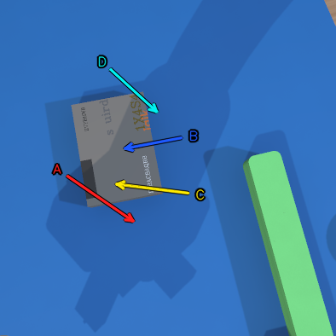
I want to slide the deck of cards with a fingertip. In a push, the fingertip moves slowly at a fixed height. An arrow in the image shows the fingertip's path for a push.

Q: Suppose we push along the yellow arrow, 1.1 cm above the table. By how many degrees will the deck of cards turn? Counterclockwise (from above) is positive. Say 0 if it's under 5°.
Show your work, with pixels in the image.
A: The push goes from [188, 193] to [117, 184].
In the image, it goes mostly left.
The center of mass is at [117, 149].
The push's line passes below the center of mass.
Pushing left, below the center of mass, turns it clockwise.
Answer: -40
